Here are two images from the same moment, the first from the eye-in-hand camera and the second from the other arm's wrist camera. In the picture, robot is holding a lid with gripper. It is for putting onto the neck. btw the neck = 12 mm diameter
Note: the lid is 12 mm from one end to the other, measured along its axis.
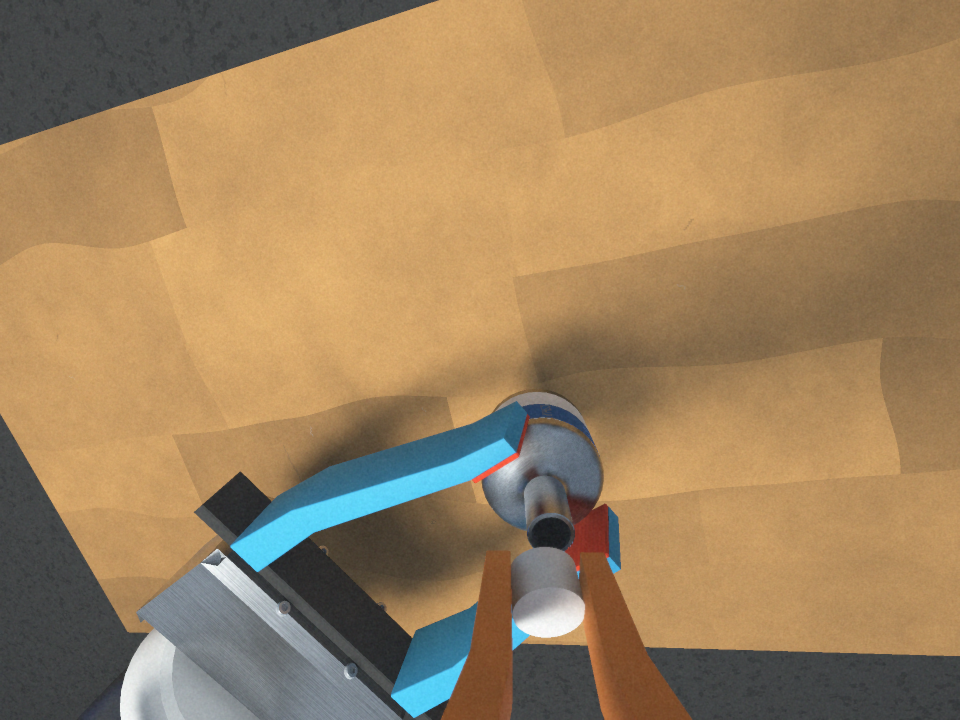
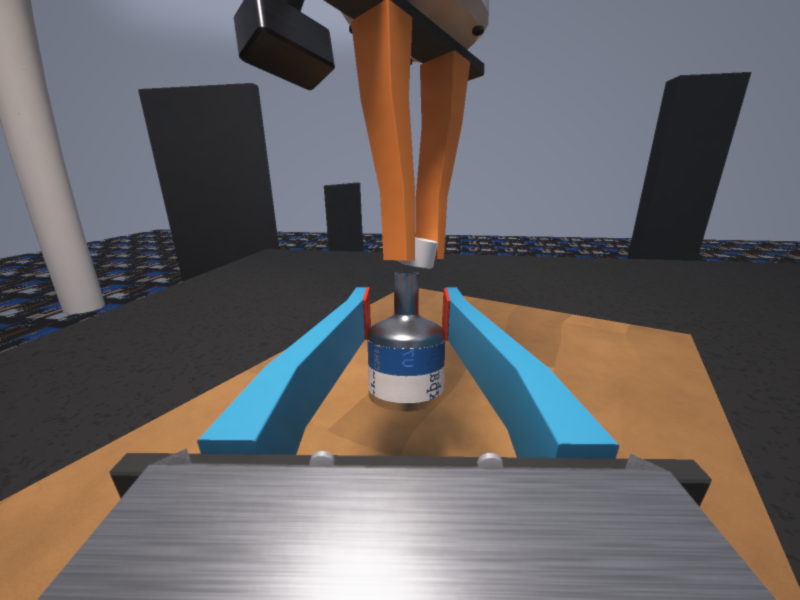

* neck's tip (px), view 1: (551, 534)
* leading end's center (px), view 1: (542, 570)
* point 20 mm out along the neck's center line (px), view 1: (560, 591)
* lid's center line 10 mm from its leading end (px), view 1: (548, 607)
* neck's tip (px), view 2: (406, 272)
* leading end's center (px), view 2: (415, 264)
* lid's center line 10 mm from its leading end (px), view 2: (419, 242)
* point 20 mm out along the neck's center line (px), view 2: (406, 230)
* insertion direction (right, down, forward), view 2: [0.00, 0.99, 0.16]
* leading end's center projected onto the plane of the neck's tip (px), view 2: (415, 274)
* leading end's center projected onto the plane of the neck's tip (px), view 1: (540, 559)
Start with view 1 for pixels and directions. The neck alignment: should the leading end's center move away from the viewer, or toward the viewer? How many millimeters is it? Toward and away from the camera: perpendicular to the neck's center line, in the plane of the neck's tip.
toward, 6.7 mm
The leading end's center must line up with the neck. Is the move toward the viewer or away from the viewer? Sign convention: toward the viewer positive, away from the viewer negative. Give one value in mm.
6.7
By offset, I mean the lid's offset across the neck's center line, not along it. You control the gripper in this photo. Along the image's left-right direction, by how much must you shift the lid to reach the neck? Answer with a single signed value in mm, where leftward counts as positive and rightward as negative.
-3.3 mm
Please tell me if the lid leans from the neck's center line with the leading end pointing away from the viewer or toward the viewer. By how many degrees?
toward, 11.0 deg
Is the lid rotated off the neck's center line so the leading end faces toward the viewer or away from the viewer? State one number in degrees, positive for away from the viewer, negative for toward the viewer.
-11.0
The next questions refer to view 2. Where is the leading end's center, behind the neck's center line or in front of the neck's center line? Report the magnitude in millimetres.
in front, 6.3 mm
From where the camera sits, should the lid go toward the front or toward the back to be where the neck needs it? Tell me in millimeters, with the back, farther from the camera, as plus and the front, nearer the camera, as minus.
+6.3 mm
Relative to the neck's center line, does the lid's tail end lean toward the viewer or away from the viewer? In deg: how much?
toward, 4.2 deg
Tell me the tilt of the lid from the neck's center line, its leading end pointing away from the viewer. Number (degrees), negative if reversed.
4.2
